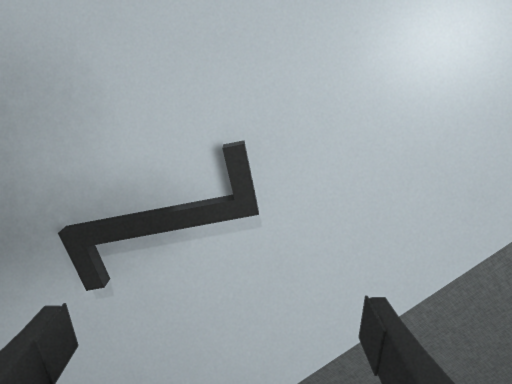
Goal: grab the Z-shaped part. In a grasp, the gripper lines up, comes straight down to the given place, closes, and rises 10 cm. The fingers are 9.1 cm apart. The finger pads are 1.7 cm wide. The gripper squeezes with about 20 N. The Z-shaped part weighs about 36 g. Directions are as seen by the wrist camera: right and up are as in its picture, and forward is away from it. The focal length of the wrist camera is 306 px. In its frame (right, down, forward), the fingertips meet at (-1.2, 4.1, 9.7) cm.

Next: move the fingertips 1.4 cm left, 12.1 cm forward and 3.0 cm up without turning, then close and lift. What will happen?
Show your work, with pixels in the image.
Open fingertips: (155, 207) and (283, 205)
Their height above the table: 1.5 cm
Way in: clear.
Between the pads: nothing. They close 0.4 cm short of it.
Answer: The fingers miss it, and close on air.

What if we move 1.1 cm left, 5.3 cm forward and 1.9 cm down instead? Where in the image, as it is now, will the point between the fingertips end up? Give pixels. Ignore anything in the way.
(210, 314)

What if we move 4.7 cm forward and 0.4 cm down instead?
(231, 287)

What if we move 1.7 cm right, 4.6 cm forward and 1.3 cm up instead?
(266, 251)

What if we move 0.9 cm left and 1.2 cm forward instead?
(198, 306)

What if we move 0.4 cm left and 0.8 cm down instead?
(206, 347)

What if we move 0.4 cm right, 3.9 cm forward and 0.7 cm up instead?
(239, 267)

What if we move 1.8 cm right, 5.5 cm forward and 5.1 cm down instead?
(267, 376)

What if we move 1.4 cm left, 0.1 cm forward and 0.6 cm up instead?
(175, 301)
